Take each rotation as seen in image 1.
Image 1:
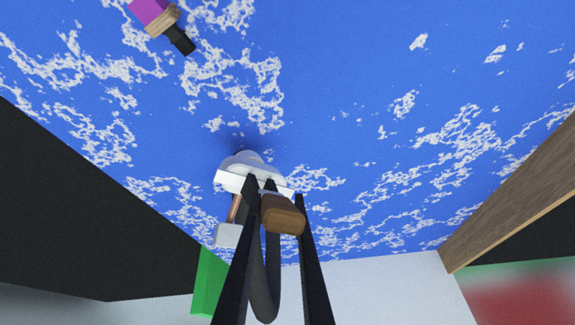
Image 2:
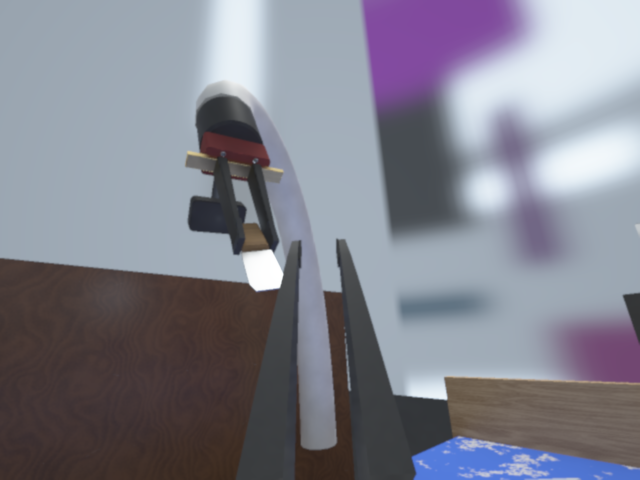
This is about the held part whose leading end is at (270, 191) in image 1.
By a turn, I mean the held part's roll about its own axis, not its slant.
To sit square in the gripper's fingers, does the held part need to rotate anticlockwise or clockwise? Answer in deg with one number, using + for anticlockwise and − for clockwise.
13
